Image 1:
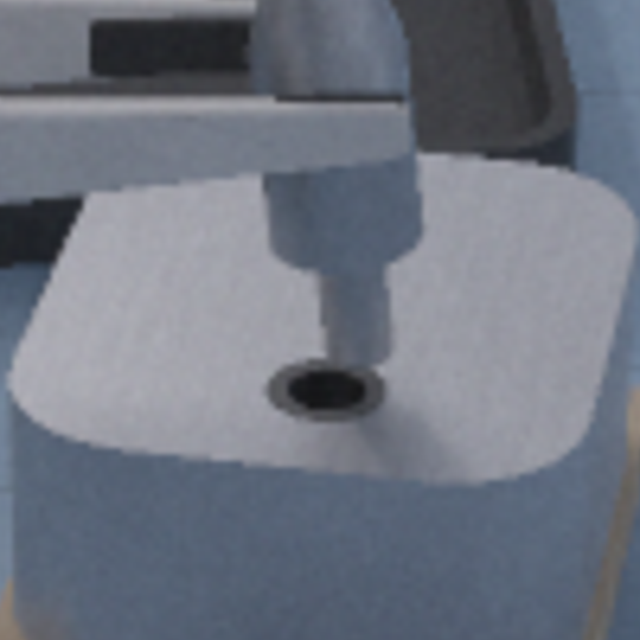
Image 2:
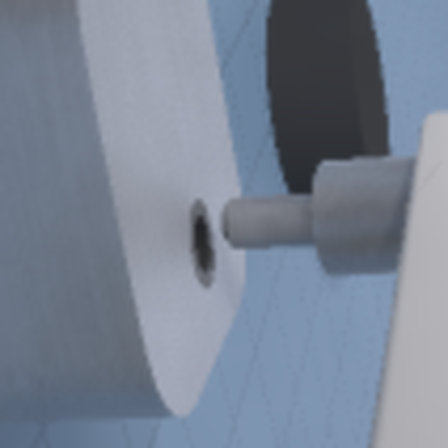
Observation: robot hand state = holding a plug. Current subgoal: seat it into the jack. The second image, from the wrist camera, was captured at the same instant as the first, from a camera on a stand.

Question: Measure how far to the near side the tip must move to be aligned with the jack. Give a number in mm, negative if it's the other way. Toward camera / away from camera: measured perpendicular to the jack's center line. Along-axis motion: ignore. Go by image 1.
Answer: +0.7

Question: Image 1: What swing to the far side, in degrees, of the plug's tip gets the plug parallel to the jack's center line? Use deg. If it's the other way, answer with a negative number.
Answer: +1

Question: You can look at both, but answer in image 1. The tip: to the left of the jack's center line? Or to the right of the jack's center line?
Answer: Right

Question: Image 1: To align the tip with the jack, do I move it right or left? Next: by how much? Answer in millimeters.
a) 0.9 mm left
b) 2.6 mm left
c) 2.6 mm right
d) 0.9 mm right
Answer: b

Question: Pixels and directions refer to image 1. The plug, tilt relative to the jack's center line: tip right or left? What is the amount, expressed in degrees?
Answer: Right, 7 deg
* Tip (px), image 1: [361, 359]
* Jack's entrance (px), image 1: [327, 390]
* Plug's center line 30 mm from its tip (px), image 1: [322, 14]
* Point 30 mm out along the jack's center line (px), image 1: [332, 48]
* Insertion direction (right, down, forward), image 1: [-0.03, 0.87, 0.50]
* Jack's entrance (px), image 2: [202, 244]
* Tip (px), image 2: [227, 223]
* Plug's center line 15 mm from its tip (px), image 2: [366, 216]
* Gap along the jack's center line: 2.5 mm
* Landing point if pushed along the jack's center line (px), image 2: [205, 225]
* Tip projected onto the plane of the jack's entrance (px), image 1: [360, 386]
